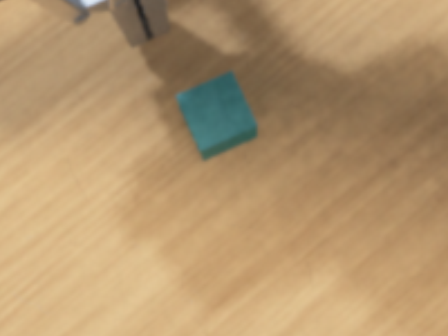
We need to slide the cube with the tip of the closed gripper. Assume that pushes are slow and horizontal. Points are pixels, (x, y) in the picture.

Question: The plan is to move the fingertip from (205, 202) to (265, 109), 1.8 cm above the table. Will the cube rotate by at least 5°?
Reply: Yes
